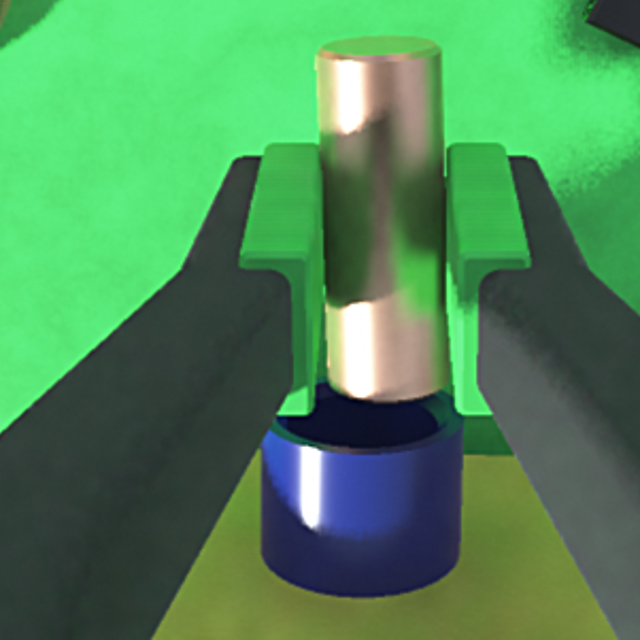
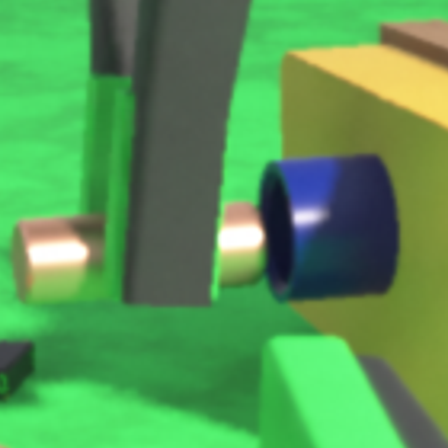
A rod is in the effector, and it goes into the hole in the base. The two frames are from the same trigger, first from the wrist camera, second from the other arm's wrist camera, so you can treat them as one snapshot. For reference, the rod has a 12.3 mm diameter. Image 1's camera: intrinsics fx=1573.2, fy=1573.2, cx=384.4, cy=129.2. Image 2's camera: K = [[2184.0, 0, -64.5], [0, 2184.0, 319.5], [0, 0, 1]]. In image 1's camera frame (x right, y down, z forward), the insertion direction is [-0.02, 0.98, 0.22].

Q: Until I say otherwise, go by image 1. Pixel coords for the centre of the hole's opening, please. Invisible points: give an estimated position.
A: (362, 411)

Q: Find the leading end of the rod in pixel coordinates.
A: (389, 382)

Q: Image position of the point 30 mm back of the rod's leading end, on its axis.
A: (380, 92)

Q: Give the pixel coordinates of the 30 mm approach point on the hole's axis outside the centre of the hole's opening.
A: (366, 120)

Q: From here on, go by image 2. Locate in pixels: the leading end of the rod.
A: (254, 243)

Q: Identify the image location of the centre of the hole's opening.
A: (275, 232)

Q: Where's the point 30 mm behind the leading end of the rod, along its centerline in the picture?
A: (51, 260)

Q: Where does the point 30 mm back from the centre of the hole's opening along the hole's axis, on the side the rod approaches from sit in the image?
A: (69, 247)

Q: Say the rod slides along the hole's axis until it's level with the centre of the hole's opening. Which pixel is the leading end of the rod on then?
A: (270, 242)

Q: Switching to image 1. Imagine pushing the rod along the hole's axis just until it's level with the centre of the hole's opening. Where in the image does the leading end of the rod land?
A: (388, 404)

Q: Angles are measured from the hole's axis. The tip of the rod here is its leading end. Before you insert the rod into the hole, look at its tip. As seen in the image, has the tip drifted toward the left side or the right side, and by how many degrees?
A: The right side, 3 degrees

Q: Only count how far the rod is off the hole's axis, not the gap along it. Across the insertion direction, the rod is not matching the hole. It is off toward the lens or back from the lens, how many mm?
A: Back from the lens, 2 mm.

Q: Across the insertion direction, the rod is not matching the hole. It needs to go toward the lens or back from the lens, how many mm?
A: Toward the lens, 2 mm.

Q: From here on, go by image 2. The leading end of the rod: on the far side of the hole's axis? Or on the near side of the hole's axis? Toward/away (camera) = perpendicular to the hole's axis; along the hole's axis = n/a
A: Far side

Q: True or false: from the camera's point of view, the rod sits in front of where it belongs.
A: False

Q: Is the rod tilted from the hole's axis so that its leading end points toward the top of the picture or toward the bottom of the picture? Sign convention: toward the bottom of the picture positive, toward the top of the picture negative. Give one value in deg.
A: 0
